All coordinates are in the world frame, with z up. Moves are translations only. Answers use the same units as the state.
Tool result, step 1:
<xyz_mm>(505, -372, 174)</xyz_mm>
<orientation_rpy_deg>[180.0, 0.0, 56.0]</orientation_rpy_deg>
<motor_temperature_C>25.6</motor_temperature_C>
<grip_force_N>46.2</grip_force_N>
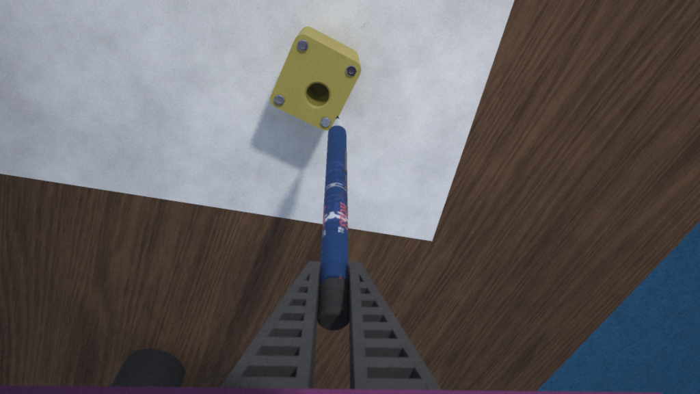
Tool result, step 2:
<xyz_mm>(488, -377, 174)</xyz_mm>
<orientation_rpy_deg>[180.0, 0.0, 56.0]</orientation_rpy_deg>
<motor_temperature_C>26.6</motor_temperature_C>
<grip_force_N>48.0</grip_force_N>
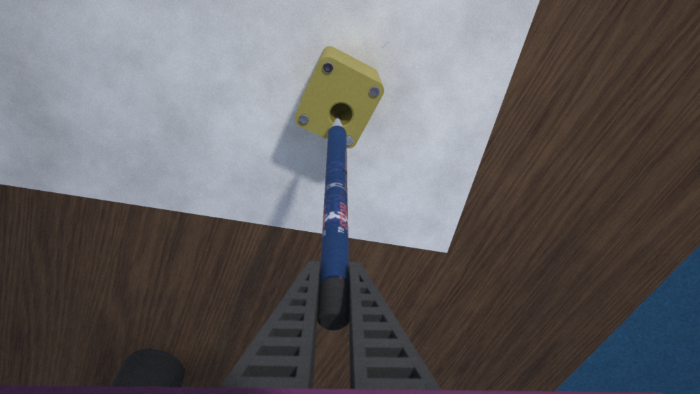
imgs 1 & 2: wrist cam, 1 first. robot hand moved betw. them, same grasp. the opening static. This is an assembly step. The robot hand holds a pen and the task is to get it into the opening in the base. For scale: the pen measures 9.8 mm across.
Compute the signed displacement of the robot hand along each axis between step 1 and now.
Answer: (-17, -5, 0)
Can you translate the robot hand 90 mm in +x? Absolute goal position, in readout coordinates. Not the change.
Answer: (578, -377, 174)
